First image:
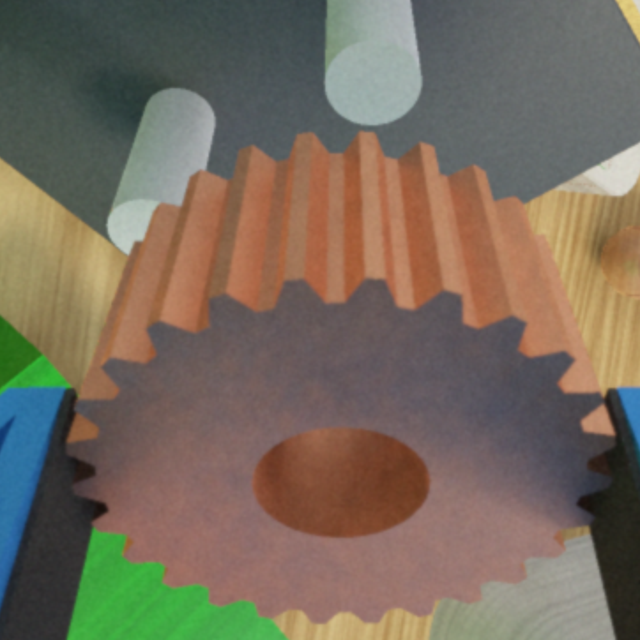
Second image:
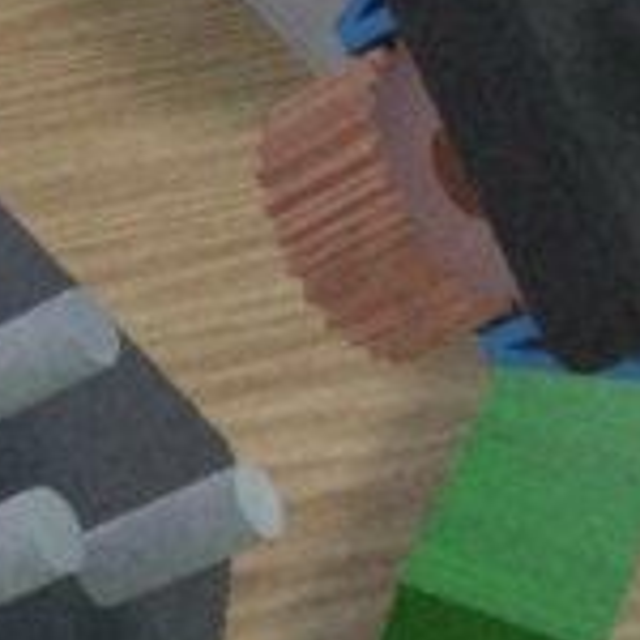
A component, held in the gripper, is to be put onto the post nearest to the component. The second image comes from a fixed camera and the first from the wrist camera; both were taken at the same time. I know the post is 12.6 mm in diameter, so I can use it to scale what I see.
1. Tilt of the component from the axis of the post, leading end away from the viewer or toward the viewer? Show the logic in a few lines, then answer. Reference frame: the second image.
If it were straight, the component would be seen about 68° from end-on
It's seen about 62° from end-on
Its back end leans 68 - 62 = 6° toward the viewer, so its leading end points away from the viewer
Answer: Away
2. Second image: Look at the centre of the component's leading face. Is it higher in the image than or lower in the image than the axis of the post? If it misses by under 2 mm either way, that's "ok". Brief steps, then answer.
Leading end at (348, 230), post at (92, 326)
Gap along the axis ≈ 41.3 mm
Pushed straight on, it lands at (106, 351)
Its miss has a component of 28.7 px toward the bottom of the picture
Scale that way ≈ 6.8 px/mm
Offset = 28.7 / 6.8 = 4.2 mm
Answer: Lower
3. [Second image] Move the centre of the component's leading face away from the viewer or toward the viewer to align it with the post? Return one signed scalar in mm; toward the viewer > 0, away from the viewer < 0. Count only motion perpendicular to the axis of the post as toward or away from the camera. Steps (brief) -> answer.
The second image: leading end at (348, 230), post at (92, 326)
The first image: leading end at (340, 323), post at (373, 84)
Let g be the gap along the axis, d the offset away from the second image's camera, and s the offset downward in the second image
s ≈ 4.2 mm
In the second image it looks 36.5 mm out along the axis: 0.88 g + 0.47 d = 36.5
In the first image it looks 21.3 mm out along the axis: 0.51 g + 0.86 d + 0.01 s = 21.3
Solving: g = 41.4 mm, d = 0.2 mm
Answer: 0.2
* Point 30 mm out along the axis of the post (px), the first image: (381, 237)
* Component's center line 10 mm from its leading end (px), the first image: (341, 404)
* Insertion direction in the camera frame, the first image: [0.00, -0.68, 0.73]
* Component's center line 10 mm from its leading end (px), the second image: (410, 199)
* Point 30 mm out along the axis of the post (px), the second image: (264, 238)
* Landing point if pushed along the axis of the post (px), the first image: (340, 88)
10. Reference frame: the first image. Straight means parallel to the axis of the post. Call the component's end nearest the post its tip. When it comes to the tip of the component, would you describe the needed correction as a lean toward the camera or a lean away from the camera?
Toward
